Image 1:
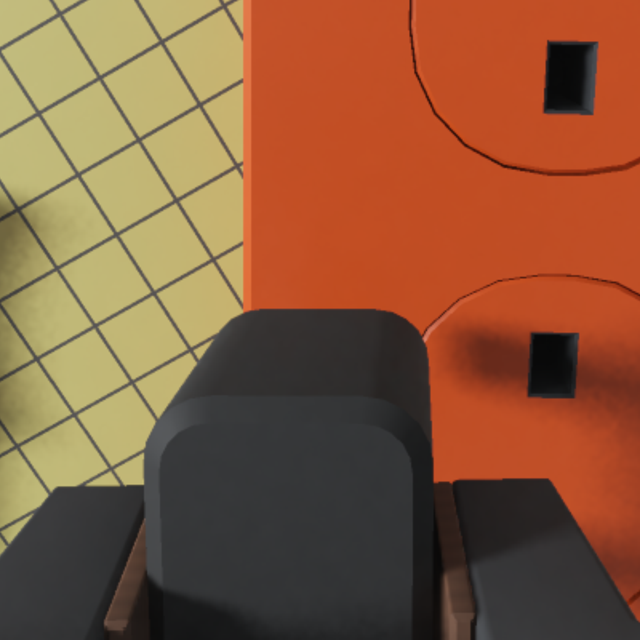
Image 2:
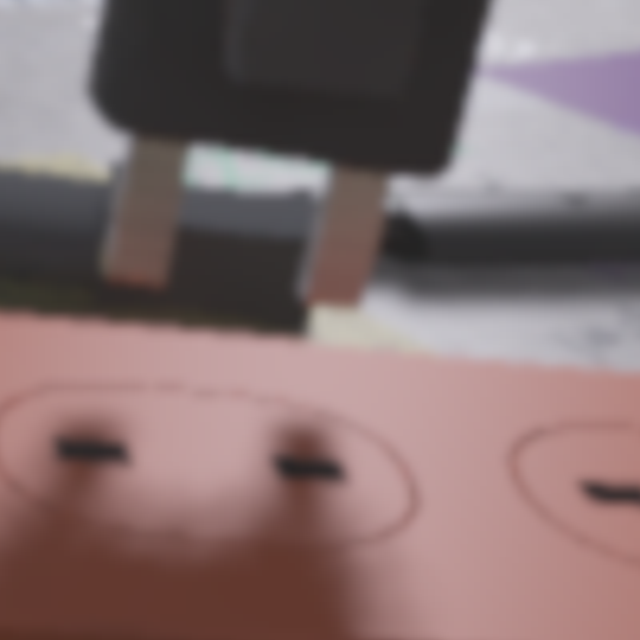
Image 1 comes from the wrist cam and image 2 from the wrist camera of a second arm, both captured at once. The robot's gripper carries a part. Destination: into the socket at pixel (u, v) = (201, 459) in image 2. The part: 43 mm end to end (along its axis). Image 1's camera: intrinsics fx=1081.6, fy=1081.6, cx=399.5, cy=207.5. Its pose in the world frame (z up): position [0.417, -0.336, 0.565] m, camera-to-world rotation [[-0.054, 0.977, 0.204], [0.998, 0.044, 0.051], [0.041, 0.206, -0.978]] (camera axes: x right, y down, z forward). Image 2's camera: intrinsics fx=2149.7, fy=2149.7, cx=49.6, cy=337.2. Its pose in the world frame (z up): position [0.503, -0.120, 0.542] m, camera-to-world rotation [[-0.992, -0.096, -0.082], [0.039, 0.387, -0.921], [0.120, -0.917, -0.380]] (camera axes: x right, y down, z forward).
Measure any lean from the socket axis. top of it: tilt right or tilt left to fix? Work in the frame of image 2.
left

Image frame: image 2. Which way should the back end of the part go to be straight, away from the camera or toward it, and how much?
Toward the camera, 4 degrees.

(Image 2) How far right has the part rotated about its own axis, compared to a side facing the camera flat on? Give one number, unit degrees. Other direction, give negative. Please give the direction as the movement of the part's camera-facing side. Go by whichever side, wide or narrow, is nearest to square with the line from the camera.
14

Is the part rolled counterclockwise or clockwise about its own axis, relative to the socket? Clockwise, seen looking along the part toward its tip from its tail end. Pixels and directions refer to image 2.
counterclockwise

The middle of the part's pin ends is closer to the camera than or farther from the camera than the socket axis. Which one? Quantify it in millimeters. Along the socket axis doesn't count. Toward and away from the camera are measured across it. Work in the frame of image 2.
farther, 24.4 mm

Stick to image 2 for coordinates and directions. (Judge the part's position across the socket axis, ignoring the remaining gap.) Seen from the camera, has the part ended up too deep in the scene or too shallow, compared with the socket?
Too deep
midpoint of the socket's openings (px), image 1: (547, 457)
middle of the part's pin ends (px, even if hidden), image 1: (336, 448)
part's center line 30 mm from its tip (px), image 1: (308, 591)
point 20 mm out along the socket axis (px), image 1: (583, 547)
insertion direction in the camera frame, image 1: [-0.04, -0.21, 0.98]
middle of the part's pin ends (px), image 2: (231, 290)
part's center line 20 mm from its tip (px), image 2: (269, 112)
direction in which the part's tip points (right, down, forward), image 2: [-0.18, 0.93, 0.32]
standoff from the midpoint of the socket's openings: 9.1 mm
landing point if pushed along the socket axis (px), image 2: (218, 367)
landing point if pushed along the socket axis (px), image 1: (337, 413)
